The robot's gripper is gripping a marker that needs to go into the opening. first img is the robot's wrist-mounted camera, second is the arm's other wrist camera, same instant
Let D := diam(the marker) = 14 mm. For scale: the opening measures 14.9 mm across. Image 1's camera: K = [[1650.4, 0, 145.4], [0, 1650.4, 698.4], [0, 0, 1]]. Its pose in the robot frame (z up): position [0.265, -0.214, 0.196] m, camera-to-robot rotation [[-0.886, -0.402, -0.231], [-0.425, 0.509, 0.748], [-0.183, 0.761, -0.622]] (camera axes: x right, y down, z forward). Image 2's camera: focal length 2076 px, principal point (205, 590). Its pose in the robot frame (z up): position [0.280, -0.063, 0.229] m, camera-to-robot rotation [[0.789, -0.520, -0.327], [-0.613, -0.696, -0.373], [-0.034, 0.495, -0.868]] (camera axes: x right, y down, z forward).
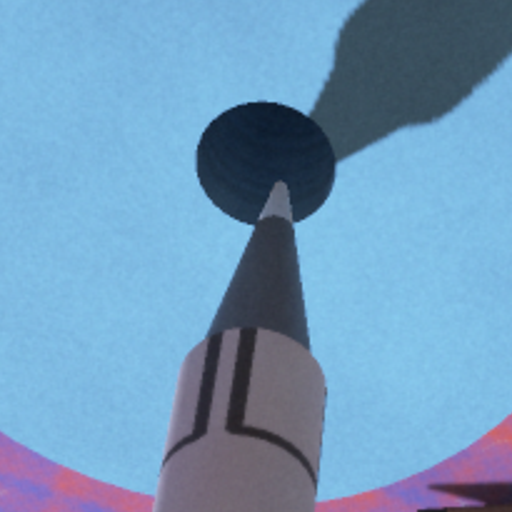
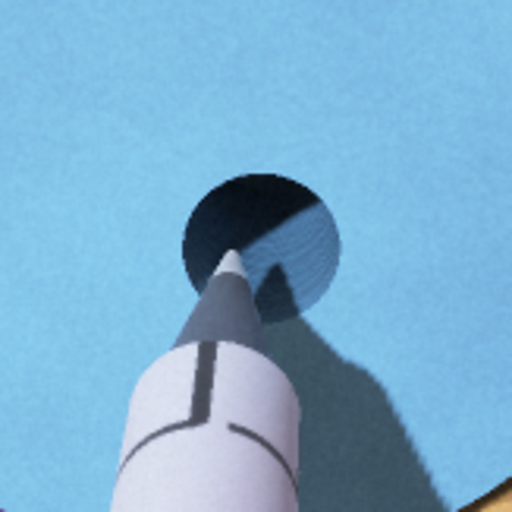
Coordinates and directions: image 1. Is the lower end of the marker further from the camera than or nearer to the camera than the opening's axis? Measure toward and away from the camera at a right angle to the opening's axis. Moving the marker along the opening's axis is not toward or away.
Further

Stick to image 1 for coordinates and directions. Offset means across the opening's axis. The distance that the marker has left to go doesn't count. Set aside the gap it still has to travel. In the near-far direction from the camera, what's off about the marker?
It's too far from the camera.

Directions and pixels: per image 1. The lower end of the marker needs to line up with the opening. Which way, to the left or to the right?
Left

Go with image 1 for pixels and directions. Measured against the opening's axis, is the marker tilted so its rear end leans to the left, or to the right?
Right
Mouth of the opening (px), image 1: (265, 166)
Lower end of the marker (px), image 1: (280, 187)
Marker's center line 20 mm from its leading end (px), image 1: (264, 303)
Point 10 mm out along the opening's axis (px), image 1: (251, 221)
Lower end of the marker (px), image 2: (232, 257)
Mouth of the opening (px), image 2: (261, 250)
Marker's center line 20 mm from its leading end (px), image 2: (222, 349)
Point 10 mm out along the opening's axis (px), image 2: (260, 289)
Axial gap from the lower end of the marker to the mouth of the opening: 0.2 mm
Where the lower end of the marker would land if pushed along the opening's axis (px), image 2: (232, 256)
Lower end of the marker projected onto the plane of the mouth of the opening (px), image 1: (281, 186)

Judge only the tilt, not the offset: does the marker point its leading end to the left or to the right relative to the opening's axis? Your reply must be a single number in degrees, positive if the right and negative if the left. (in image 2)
1

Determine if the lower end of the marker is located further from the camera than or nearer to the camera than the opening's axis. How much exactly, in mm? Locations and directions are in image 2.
0.7 mm further

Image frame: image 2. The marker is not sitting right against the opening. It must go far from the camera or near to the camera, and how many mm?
Near to the camera, by 0.7 mm.
